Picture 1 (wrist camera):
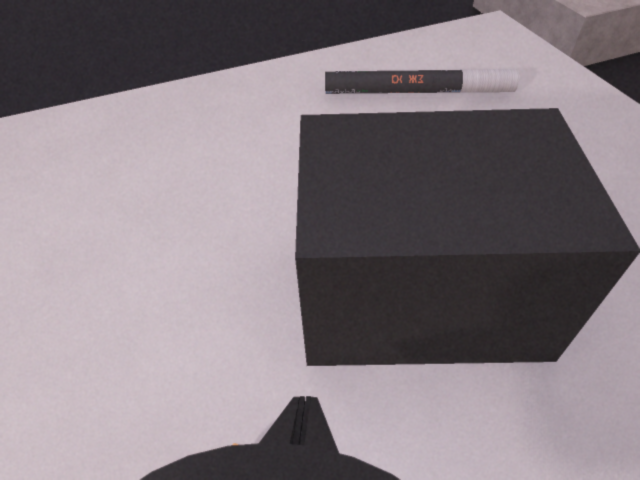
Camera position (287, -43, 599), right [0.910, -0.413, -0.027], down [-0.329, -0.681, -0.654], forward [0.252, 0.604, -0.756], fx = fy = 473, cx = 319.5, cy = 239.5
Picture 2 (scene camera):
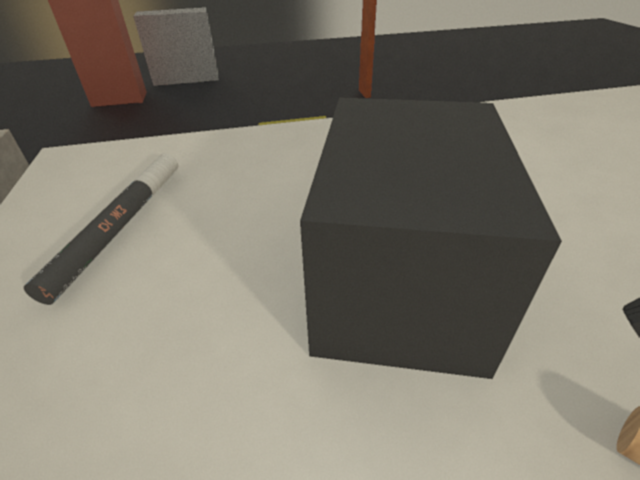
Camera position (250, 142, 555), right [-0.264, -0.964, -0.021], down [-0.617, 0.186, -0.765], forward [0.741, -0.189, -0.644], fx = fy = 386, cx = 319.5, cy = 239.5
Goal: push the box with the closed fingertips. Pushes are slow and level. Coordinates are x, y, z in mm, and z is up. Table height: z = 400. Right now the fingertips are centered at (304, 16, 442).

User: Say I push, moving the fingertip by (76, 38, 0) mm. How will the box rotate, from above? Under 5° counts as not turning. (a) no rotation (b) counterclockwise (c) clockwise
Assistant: a

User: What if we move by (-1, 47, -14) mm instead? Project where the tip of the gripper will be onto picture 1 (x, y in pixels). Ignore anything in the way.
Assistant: (260, 323)

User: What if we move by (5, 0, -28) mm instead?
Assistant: (322, 431)

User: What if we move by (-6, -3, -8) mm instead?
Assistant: (294, 434)

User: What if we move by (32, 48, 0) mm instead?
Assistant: (331, 273)

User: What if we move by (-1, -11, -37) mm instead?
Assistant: (319, 475)

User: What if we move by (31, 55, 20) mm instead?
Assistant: (320, 231)

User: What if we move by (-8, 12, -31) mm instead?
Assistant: (279, 421)
